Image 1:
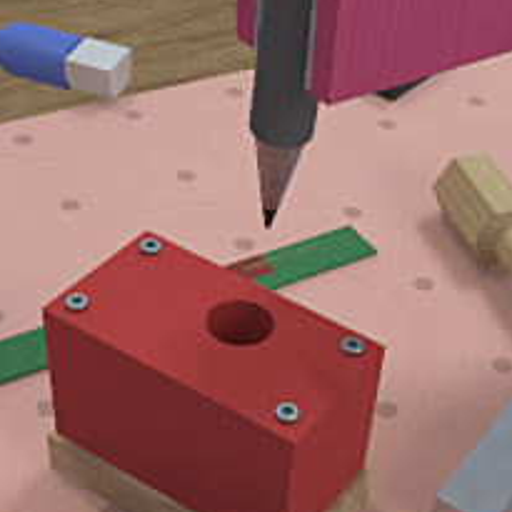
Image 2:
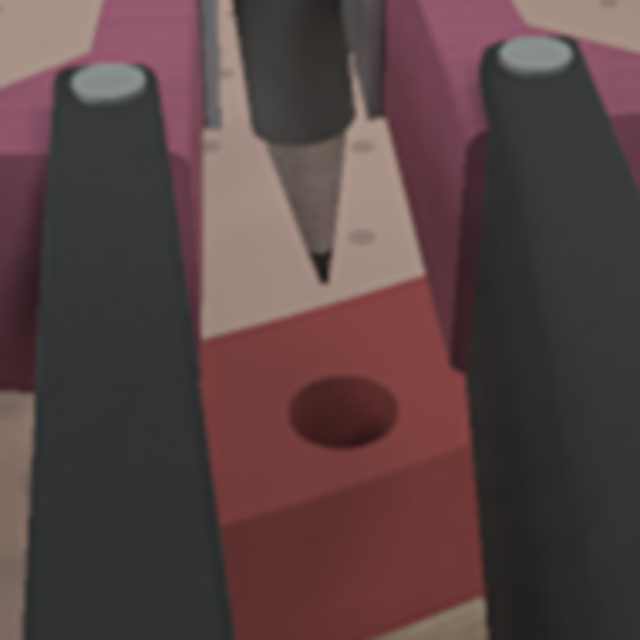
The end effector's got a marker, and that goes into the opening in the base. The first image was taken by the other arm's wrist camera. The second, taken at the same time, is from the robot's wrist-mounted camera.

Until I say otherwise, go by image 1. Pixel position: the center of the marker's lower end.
(267,226)
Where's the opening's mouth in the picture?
(240,322)
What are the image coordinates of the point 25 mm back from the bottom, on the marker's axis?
(281,126)
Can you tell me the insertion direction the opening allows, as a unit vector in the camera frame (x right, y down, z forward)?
[-0.09, 0.68, 0.73]
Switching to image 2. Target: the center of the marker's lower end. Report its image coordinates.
(324,282)
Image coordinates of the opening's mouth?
(343,411)
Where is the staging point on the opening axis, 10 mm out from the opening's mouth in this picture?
(345,360)
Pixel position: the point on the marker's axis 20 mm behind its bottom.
(308,152)
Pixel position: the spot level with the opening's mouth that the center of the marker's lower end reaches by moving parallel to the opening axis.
(321,429)
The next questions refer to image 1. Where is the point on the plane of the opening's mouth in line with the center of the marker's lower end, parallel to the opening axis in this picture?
(260,325)
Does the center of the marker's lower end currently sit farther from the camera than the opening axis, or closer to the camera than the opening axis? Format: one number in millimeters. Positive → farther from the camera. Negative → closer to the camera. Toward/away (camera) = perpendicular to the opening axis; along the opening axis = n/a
-0.6
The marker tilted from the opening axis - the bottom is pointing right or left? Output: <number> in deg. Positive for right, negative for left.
-3
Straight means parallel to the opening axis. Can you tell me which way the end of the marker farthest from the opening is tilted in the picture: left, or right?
Right
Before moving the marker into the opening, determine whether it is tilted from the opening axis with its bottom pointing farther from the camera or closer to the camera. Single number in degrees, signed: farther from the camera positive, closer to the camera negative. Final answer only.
+5
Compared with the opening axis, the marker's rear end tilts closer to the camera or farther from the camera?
Closer
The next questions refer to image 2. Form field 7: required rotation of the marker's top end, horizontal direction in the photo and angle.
Right, 6°
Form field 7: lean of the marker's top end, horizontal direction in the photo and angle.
Left, 6°
